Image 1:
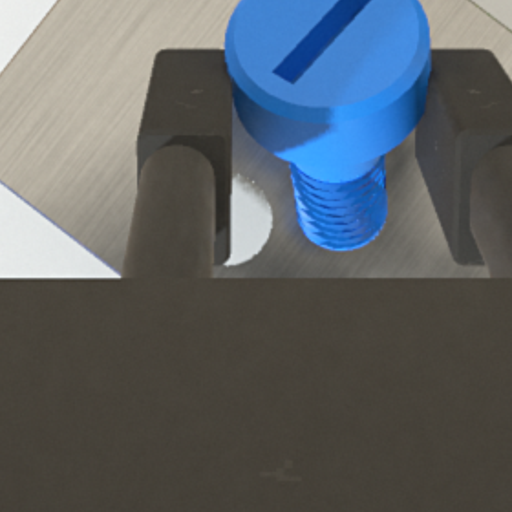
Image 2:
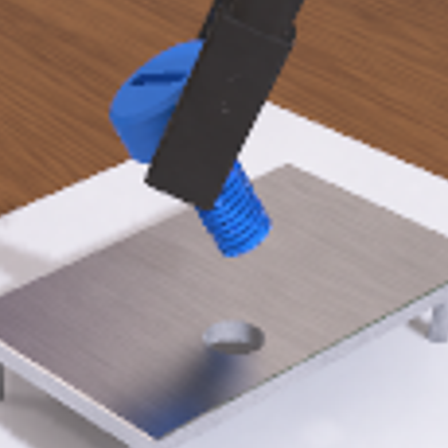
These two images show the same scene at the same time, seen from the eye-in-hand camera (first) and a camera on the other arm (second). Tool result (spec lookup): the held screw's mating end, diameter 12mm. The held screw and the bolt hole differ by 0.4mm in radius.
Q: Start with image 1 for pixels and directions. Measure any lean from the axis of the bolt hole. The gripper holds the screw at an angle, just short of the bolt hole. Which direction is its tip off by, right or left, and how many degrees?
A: Right, 6 degrees
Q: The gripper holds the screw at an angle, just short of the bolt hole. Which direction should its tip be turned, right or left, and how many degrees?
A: Left, 6 degrees
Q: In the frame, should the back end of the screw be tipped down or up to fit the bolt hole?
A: down
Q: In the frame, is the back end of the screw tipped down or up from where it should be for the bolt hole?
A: up
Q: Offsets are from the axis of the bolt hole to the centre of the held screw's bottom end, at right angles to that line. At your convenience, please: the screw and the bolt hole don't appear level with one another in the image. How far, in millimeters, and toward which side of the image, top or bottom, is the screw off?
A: Toward the top, 1.1 mm
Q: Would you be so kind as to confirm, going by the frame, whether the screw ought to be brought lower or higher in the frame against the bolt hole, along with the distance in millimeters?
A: Lower, 1.1 mm
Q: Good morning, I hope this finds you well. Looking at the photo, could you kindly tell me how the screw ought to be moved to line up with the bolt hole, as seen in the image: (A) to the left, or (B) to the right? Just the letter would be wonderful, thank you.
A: A
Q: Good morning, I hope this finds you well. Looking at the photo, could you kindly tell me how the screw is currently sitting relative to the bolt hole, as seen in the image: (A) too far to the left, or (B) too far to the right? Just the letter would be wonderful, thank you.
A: B
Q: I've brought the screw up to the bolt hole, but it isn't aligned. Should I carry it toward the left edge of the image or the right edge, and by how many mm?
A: The left edge, 15.2 mm
